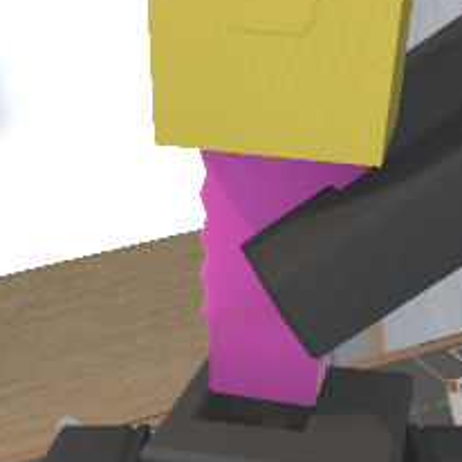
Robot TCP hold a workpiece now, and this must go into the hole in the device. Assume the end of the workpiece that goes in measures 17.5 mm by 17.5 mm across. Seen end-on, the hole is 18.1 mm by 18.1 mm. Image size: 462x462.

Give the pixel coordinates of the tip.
[273, 374]
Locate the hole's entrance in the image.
[262, 395]
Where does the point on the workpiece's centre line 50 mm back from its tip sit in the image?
[290, 45]
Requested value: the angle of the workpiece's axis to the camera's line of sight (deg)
60°
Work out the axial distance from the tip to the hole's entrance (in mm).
2.4 mm
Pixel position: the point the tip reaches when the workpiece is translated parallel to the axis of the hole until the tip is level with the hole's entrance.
[273, 386]
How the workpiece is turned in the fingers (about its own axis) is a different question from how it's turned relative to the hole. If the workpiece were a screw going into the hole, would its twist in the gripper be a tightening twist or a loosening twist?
It would be a tightening twist of 28 degrees.
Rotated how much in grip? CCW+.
-28°
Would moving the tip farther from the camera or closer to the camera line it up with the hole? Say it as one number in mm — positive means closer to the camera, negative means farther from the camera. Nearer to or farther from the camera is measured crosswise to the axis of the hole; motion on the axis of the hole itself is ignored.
3.0
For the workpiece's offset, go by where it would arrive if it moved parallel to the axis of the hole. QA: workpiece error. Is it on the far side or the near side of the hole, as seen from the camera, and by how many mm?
Far side, 3.0 mm
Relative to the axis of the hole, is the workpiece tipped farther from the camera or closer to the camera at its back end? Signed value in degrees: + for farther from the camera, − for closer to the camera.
-2
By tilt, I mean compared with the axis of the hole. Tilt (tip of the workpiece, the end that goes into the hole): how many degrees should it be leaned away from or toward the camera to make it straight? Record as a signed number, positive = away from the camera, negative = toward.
-2°
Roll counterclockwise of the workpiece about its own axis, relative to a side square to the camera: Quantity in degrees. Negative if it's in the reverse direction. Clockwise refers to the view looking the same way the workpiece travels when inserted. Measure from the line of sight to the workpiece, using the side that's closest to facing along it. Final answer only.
-10
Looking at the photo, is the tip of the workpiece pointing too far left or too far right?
It's pointing too far left.
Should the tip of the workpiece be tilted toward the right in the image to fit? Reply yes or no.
yes
